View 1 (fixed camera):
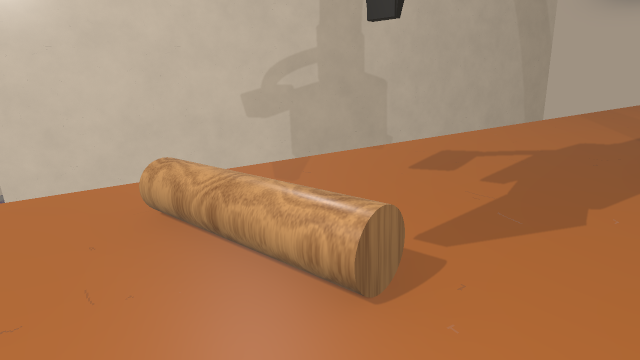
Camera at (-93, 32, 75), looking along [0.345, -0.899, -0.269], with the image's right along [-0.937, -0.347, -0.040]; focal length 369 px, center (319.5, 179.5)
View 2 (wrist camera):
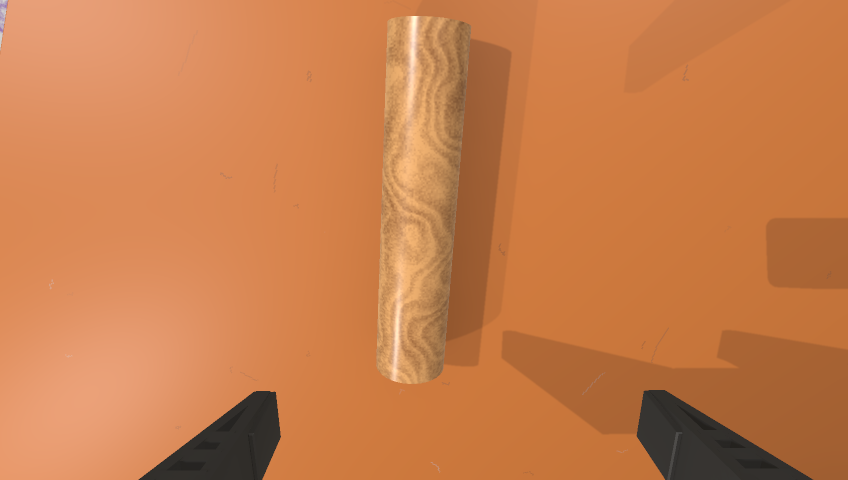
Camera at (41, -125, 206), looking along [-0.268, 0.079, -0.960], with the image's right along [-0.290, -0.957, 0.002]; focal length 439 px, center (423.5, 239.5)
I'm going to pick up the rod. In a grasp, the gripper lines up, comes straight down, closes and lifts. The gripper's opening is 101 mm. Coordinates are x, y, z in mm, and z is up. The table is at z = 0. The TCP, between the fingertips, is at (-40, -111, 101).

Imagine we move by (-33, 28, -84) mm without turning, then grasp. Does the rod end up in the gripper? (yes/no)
yes

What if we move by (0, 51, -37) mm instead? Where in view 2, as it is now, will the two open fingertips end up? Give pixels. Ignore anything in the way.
(181, 382) and (455, 382)

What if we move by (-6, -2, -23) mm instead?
(312, 382) and (614, 381)
